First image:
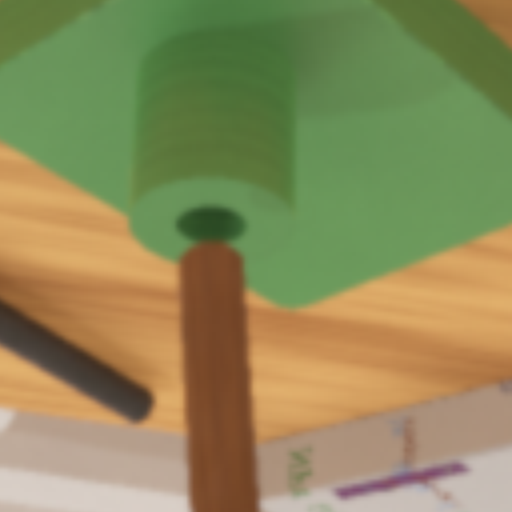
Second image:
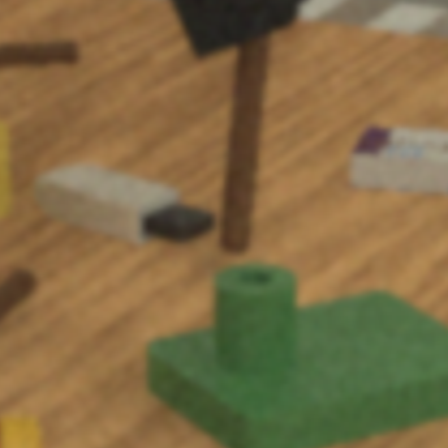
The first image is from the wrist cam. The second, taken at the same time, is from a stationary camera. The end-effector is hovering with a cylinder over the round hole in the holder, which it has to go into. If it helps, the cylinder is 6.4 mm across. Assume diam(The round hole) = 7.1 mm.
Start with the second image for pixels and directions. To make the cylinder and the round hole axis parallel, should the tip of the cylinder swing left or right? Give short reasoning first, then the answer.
Tip at (233, 250)
30 mm back along its center line: (247, 108)
If it were straight, that would be at (232, 110)
The difference has a component of 15.1 px right
At about 5.02 px/mm, that's 15.1 / 5.02 = 3.0 mm
Its rear end leans asin(3.0 / 30) = 6° that way, so its tip points left
Answer: Right
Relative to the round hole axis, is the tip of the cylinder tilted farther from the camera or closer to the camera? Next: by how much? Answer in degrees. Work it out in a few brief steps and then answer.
If it were straight, the cylinder would be seen about 69° from end-on
It's seen about 72° from end-on
Its rear end leans 72 - 69 = 3° farther from the camera, so its tip points closer to the camera
Answer: Closer, 3 deg
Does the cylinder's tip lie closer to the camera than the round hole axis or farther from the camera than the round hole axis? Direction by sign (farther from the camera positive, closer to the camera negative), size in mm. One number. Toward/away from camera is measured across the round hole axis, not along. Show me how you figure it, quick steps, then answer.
The second image: tip at (233, 250), round hole at (255, 278)
The first image: tip at (210, 251), round hole at (211, 225)
Let g be the gap along the axis, d the offset away from the second image's camera, and s the offset to the right in the second image
s ≈ -4.4 mm
In the second image it looks 5.7 mm out along the axis: 0.93 g + 0.37 d = 5.7
In the first image it looks -0.1 mm across the axis (right is positive): 0.97 d + 0.23 s = -0.1
Solving: g = 5.8 mm, d = 0.9 mm
Answer: 0.9
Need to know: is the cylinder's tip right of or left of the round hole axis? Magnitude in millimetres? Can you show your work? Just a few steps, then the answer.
Tip at (233, 250), round hole at (255, 278)
Gap along the axis ≈ 5.8 mm
Pushed straight in, it lands at (233, 276)
Its miss has a component of 21.5 px left
Scale that way ≈ 4.94 px/mm
Offset = 21.5 / 4.94 = 4.4 mm
Answer: Left, 4.4 mm
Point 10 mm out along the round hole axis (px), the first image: (208, 312)
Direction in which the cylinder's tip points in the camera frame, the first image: [-0.04, -0.92, 0.38]
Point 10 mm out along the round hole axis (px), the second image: (254, 232)
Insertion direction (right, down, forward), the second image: [0.01, 0.93, 0.36]
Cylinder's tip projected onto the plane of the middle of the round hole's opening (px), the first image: (211, 200)
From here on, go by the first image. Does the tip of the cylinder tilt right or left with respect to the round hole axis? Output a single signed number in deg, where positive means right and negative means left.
-5
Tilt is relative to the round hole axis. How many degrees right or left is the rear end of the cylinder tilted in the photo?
5° right.
